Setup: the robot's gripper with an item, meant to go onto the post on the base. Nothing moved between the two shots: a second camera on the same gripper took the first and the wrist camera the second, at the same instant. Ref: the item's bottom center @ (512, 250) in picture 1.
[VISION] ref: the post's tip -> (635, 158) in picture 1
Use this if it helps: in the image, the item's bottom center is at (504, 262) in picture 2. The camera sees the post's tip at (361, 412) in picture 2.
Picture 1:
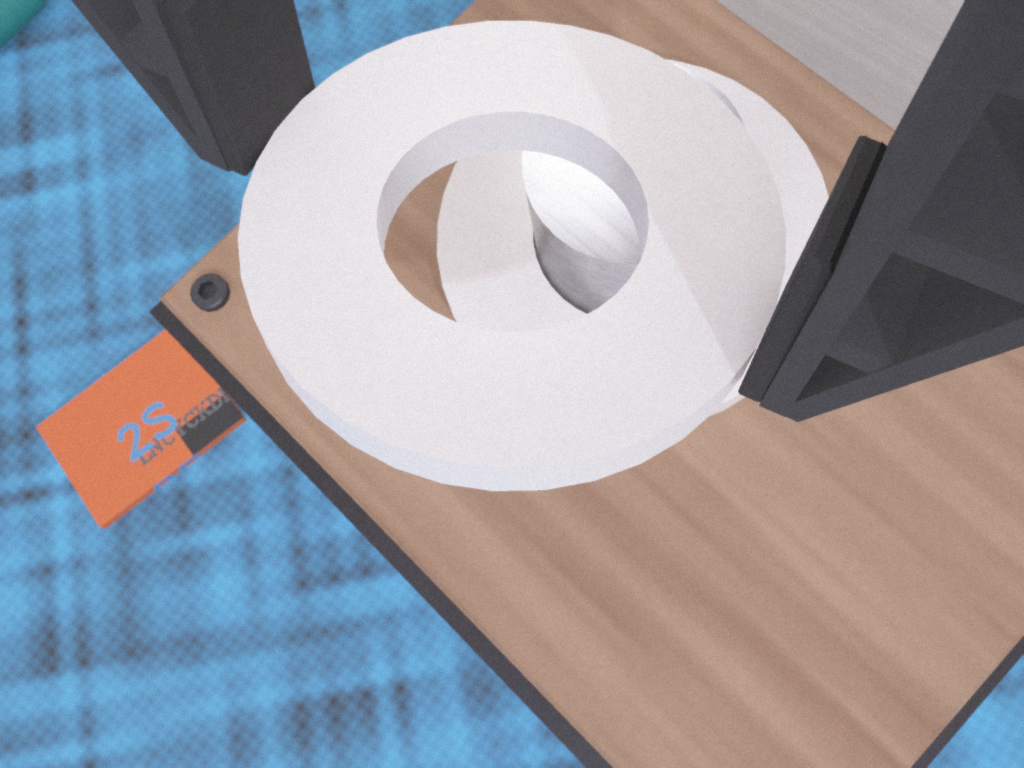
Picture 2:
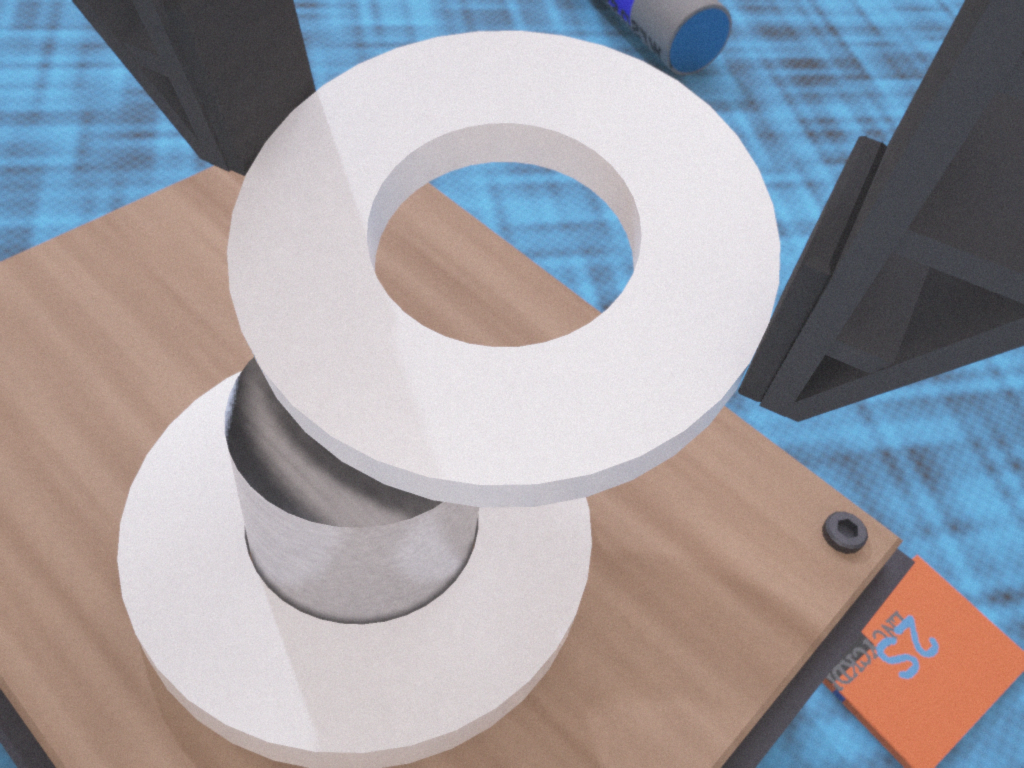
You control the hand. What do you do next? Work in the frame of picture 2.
Swing the item's upper end 5.9° right and 12.1° farther from the camera, pivoting on its bottom. Move the item 12 mm left and 13 mm closer to the camera. Then push it straight on.
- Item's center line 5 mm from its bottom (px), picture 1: (512, 217)
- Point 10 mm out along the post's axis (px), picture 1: (637, 106)
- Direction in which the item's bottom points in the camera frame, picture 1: [-0.01, 0.45, 0.89]
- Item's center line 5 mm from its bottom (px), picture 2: (504, 230)
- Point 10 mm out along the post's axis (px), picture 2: (359, 338)
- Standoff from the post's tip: 7 mm
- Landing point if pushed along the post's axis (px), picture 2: (496, 316)
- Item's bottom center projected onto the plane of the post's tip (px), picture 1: (519, 278)
